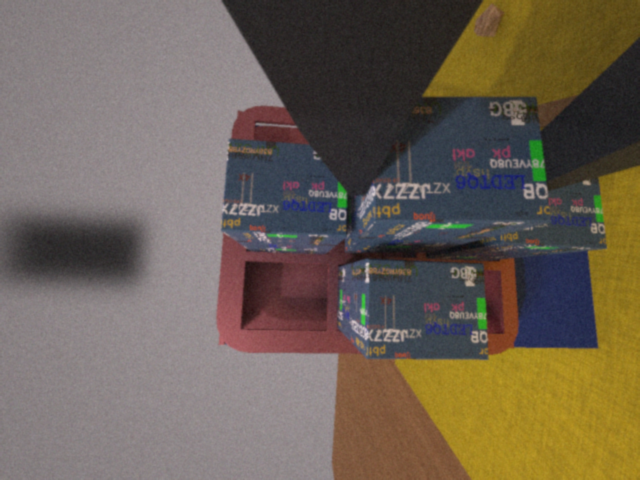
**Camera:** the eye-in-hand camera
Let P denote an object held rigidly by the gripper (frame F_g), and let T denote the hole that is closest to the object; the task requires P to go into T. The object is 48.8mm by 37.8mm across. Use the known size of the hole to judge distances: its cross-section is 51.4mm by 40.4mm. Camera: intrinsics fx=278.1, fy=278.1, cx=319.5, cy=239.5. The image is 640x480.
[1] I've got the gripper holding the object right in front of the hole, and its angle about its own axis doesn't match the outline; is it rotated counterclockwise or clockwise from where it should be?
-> It's rotated 2° counterclockwise from where it should be.
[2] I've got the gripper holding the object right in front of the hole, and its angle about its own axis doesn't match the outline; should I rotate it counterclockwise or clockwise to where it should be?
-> Rotate it 2° clockwise.
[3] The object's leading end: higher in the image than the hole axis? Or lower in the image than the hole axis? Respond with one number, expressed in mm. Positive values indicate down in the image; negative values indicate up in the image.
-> -0.1
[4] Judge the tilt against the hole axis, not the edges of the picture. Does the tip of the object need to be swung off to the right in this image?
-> No.
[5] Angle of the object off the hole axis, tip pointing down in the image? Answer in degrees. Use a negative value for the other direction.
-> 0
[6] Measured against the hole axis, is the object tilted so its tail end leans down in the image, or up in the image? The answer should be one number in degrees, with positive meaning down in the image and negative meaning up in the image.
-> 0
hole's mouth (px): (378, 225)
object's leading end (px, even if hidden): (385, 221)
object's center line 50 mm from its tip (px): (412, 197)
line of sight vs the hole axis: 20°
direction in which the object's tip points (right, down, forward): [0.00, 0.14, 0.99]
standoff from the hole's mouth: 12.8 mm
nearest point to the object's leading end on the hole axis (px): (384, 221)
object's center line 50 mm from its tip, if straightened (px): (423, 197)
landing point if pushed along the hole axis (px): (378, 225)
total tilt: 5°
